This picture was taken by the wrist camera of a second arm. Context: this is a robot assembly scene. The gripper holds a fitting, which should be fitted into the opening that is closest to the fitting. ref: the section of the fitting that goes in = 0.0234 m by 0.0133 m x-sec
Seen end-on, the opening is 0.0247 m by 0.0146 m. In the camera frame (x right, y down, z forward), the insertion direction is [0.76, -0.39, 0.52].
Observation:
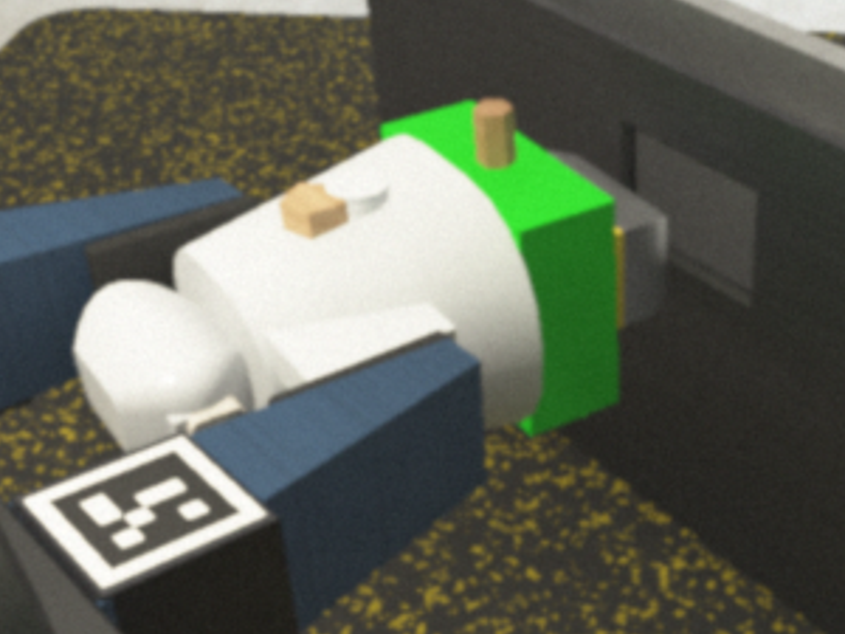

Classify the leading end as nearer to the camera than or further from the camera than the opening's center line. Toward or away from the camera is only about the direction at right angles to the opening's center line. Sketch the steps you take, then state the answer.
Leading end at [621, 224], opening at [684, 212]
Gap along the axis ≈ 4.5 mm
Pushed straight in, it lands at [647, 214]
Its miss has a component of 35.4 px further from the camera
Scale that way ≈ 4.41 px/mm
Offset = 35.4 / 4.41 = 8.0 mm
Final answer: further
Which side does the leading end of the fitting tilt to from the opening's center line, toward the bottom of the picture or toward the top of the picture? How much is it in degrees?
down, 1 deg
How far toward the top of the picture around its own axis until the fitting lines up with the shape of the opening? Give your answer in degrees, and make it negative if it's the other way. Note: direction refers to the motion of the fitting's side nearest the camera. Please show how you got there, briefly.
Across its leading end, its midline runs from [620, 184] to [621, 263]
Matched to the opening, that would run from [620, 184] to [622, 263]
So it's rolled about 1° toward the bottom of the picture
Final answer: 1
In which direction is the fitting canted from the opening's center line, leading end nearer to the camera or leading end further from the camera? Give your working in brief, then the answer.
Leading end at [621, 224]
50 mm back along its center line: [264, 345]
If it were straight, that would be at [276, 350]
The difference has a component of 10.1 px further from the camera
At about 2.98 px/mm, that's 10.1 / 2.98 = 3.4 mm
Its rear end leans asin(3.4 / 50) = 4° that way, so its leading end points nearer to the camera
Final answer: nearer
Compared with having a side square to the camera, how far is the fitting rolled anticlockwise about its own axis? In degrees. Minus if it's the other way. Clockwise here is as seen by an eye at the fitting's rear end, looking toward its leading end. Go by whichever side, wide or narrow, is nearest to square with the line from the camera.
-33
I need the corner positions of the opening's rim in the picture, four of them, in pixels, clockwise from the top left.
[624, 127], [752, 194], [746, 300], [625, 228]
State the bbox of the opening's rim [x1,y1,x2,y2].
[624, 127, 752, 300]
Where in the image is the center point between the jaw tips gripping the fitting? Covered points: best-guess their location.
[351, 319]
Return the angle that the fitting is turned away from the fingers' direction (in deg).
7 deg
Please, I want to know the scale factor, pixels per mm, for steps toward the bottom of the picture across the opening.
7.9
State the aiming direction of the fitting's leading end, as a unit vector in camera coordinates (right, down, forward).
[0.80, -0.37, 0.47]
